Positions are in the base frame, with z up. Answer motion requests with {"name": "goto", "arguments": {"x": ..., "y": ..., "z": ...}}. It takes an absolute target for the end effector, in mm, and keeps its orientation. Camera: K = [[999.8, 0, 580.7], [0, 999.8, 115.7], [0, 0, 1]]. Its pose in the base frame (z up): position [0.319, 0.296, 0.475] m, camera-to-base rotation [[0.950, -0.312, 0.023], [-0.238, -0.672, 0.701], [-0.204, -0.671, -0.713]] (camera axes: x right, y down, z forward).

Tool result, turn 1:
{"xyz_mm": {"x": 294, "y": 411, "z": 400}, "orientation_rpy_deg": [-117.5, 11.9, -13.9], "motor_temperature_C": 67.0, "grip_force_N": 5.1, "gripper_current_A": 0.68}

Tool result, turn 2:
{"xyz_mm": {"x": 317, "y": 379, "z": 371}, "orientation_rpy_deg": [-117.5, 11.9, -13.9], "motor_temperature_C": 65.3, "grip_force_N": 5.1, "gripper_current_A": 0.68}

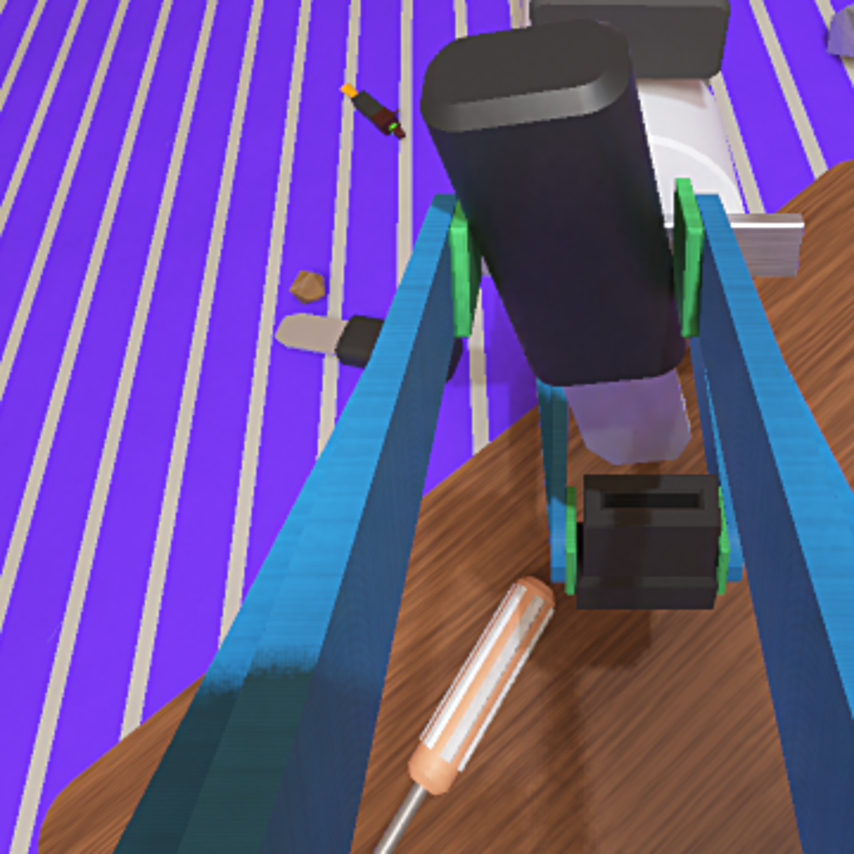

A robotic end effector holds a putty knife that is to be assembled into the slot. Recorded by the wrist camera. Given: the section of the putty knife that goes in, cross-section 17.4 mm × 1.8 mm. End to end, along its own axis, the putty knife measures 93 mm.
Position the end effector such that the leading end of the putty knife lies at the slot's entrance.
{"name": "goto", "arguments": {"x": 315, "y": 383, "z": 347}}

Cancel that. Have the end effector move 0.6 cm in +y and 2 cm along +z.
{"name": "goto", "arguments": {"x": 317, "y": 385, "z": 391}}
